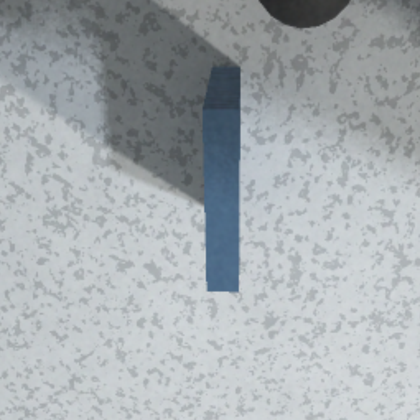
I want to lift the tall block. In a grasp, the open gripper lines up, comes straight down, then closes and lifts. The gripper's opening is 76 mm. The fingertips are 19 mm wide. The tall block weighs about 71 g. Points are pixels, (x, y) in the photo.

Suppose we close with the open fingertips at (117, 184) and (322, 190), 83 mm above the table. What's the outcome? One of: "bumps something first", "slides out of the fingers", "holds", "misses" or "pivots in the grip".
holds
